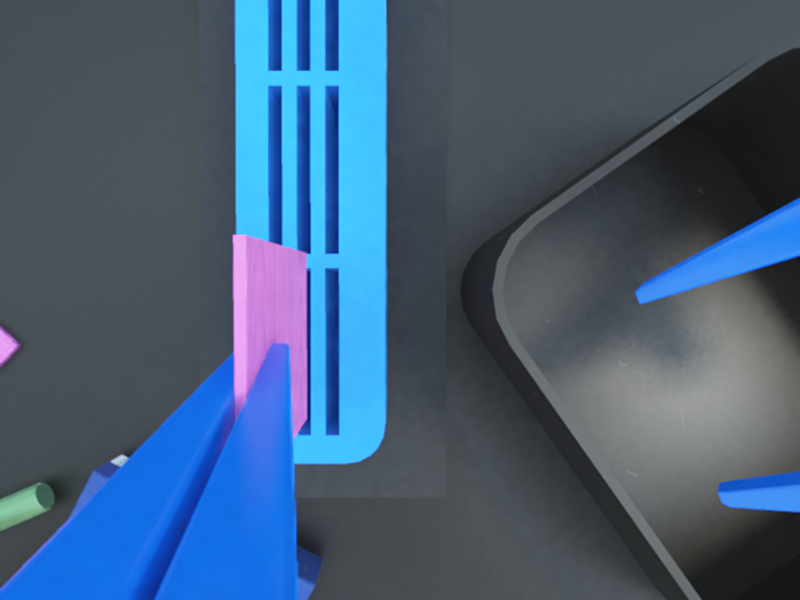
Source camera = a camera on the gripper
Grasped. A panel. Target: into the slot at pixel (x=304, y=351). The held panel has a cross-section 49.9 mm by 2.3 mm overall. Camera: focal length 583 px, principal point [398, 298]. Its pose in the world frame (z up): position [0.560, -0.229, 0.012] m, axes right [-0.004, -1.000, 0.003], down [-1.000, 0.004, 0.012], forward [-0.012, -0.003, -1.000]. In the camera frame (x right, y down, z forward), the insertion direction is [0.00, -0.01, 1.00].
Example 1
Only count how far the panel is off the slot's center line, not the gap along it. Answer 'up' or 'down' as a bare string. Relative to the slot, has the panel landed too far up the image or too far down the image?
up
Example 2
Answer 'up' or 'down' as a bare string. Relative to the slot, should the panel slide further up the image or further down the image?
down
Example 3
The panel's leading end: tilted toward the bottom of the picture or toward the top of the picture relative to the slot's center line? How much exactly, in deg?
1 deg up
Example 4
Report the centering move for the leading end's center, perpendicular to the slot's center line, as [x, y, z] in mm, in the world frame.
[-5.3, 0.6, 0.0]
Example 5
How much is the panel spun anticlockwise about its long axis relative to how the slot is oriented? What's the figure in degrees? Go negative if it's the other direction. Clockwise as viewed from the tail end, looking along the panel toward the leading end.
0
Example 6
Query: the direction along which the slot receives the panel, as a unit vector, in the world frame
[0.00, 0.00, -1.00]
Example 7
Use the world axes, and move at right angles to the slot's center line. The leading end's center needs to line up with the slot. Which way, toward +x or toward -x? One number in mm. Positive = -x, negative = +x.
5.3
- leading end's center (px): [302, 336]
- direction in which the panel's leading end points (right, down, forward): [0.00, -0.03, 1.00]
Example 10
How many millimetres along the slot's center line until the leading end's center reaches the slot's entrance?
Unclear from nearly end-on: probably 0 to 15 mm. A side view would settle it.
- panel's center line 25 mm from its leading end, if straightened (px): [287, 343]
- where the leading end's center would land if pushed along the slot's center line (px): [305, 334]
